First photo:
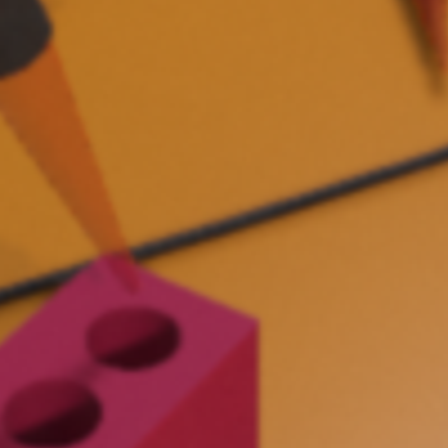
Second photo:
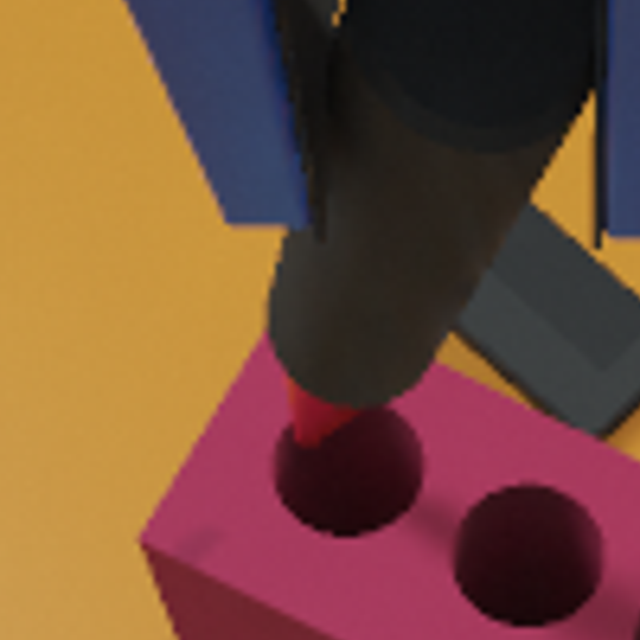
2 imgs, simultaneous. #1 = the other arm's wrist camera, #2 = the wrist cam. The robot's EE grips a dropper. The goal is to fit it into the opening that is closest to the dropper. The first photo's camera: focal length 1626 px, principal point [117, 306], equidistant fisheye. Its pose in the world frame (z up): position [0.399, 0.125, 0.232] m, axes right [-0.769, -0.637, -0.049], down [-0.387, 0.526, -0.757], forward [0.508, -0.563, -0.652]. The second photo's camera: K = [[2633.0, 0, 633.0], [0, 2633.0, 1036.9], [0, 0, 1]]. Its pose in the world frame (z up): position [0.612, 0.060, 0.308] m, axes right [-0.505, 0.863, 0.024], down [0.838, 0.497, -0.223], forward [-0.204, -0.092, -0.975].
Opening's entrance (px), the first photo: [133, 337]
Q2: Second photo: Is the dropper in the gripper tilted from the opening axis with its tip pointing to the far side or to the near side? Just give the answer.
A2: Far side
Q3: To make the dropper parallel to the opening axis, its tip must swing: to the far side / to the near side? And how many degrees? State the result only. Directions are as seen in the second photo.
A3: 17° to the near side
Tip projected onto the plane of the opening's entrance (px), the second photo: [313, 465]
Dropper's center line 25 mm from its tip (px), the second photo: [326, 385]
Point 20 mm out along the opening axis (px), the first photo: [127, 238]
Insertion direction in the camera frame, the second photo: [-0.02, 0.22, 0.97]
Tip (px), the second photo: [306, 434]
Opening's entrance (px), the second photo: [348, 465]
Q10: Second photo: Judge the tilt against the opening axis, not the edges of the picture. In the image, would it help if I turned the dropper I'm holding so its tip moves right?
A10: Yes
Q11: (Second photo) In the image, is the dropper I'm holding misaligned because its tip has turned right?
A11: No
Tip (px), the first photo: [134, 289]
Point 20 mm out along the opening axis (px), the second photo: [330, 372]
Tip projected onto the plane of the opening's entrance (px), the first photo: [136, 323]
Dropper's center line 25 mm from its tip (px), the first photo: [77, 180]
